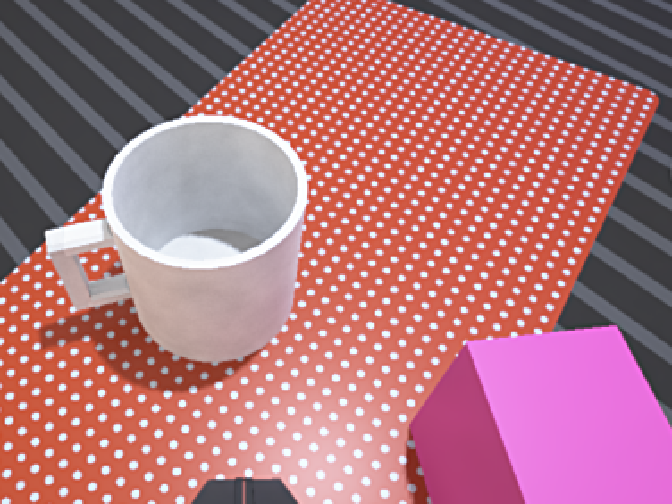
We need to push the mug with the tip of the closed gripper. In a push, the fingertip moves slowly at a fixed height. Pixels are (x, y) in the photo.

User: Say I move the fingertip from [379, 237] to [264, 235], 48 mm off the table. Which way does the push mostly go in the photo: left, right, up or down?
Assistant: left

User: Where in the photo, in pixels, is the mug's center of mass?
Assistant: [199, 255]

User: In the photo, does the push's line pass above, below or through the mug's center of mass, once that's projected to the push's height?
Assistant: Through it

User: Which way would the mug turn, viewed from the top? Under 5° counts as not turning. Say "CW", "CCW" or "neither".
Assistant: neither
